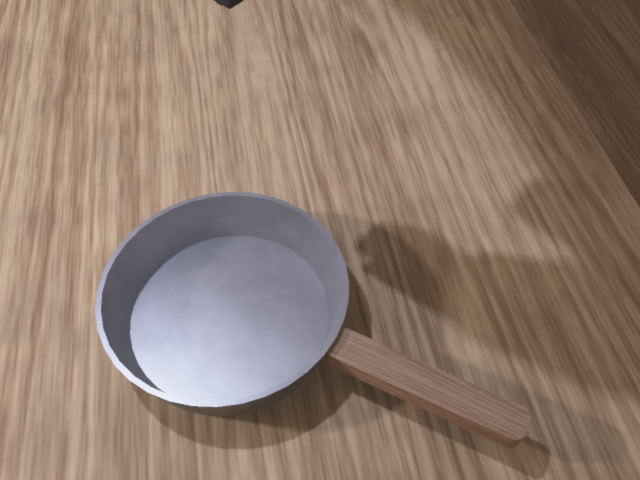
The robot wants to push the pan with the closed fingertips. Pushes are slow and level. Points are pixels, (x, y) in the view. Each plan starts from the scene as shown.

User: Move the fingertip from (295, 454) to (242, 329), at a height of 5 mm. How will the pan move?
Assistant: It slides along with almost no turn.

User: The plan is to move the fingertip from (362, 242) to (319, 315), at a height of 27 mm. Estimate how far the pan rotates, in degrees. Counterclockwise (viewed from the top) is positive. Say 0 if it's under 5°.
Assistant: -22

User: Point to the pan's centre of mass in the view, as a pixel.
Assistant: (239, 312)
